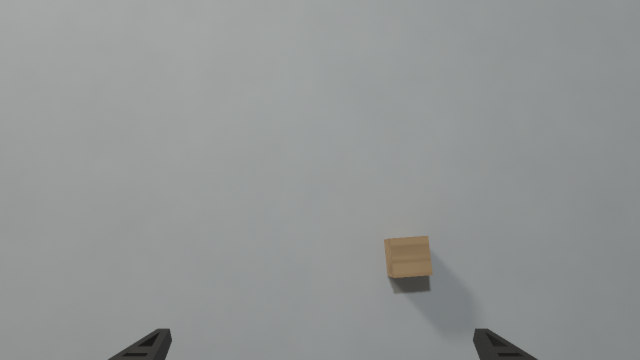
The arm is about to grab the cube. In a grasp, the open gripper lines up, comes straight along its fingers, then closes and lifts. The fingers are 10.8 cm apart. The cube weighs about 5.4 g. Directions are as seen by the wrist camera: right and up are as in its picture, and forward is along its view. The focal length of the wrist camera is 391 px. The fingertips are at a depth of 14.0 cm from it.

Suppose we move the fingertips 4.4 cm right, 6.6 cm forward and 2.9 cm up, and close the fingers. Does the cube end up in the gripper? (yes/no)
no
